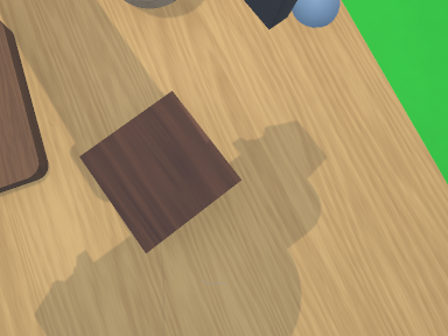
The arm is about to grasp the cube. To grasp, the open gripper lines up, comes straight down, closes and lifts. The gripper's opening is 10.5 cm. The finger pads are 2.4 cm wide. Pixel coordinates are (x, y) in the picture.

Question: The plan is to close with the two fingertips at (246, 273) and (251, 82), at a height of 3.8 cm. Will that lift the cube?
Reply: No.
